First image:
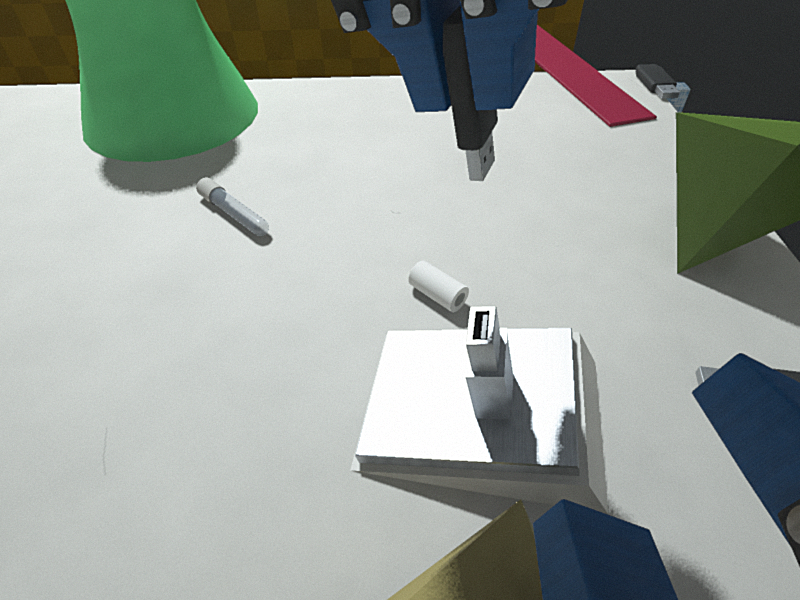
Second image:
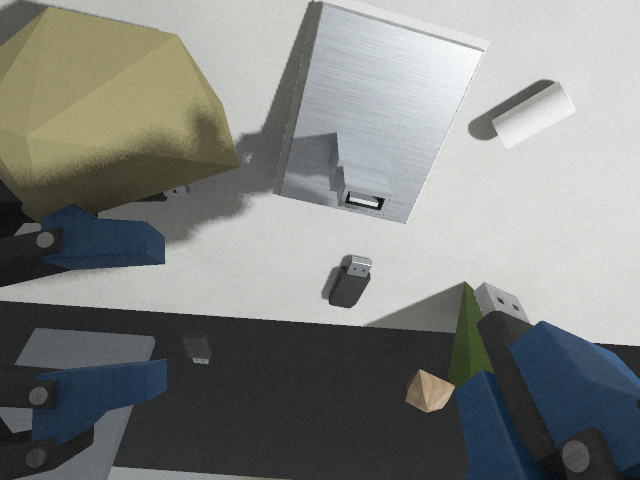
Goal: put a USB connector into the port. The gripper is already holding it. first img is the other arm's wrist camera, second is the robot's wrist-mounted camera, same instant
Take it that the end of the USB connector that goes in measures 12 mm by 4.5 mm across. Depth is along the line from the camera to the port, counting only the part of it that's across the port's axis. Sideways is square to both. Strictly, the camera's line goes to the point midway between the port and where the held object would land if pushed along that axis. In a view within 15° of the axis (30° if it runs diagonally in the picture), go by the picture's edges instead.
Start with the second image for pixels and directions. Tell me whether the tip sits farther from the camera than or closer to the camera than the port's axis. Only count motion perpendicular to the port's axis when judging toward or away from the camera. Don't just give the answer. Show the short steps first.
The second image: tip at (495, 294), port at (364, 200)
The first image: tip at (482, 170), port at (481, 324)
Let g be the gap along the axis, d the offset away from the second image's camera, and s the offset to the right in the second image
s ≈ 26.8 mm
In the second image it looks 31.3 mm out along the axis: 0.52 g + 0.84 d - 0.16 s = 31.3
In the first image it looks 9.5 mm across the axis (right is positive): 0.91 d - 0.42 s = 9.5
Solving: g = 31.6 mm, d = 22.8 mm
Final answer: farther
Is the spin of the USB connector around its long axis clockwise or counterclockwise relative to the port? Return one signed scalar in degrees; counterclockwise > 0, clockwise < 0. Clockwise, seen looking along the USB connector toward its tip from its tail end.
-14
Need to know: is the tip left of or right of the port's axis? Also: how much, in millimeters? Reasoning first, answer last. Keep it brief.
Tip at (495, 294), port at (364, 200)
Gap along the axis ≈ 32.0 mm
Pushed straight in, it lands at (462, 228)
Its miss has a component of 83.8 px right
Scale that way ≈ 3.12 px/mm
Offset = 83.8 / 3.12 = 26.9 mm
Final answer: right, 26.9 mm
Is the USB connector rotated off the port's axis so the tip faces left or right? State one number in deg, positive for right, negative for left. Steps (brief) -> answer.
Tip at (495, 294)
10 mm back along its center line: (507, 321)
If it were straight, that would be at (508, 321)
The difference has a component of 0.7 px left
At about 4.16 px/mm, that's 0.7 / 4.16 = 0.2 mm
Its tail end leans asin(0.2 / 10) = 1° that way, so its tip points right
Final answer: 1
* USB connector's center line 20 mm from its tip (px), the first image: (475, 109)
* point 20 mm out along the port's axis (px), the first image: (471, 277)
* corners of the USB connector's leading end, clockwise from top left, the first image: (481, 159), (495, 160), (483, 182), (469, 181)
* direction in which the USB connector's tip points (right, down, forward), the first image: [0.21, 0.70, 0.68]
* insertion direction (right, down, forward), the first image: [0.24, 0.70, 0.67]
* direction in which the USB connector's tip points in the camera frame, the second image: [0.01, -0.61, 0.79]
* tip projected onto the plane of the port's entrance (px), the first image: (494, 249)
